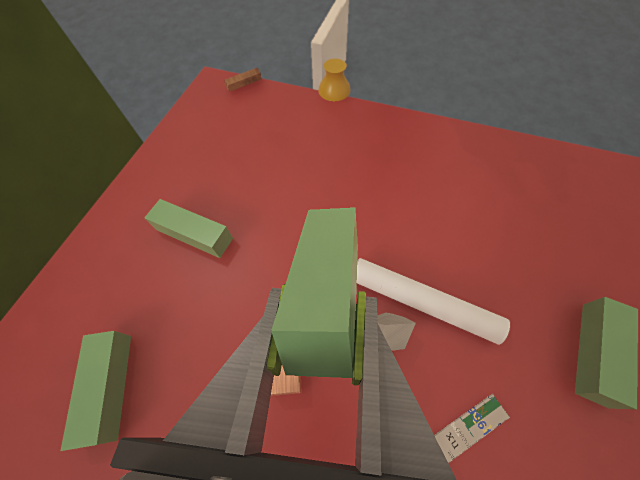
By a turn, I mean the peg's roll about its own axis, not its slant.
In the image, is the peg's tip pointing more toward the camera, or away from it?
away
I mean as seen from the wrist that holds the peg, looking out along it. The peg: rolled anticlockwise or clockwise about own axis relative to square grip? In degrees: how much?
anticlockwise, 8°
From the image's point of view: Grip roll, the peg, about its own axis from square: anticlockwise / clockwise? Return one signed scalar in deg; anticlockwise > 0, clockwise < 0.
+8
